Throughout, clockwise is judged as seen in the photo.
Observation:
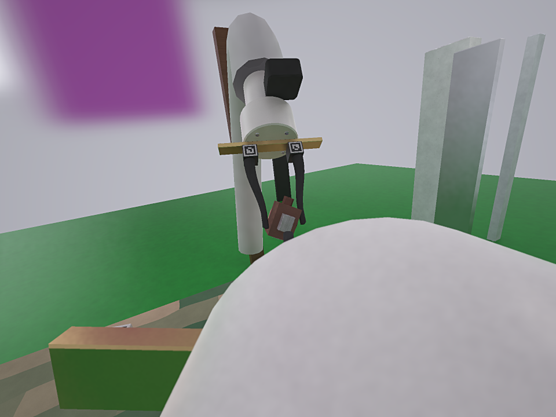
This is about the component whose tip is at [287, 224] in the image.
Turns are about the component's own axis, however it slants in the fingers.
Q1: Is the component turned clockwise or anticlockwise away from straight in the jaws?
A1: clockwise
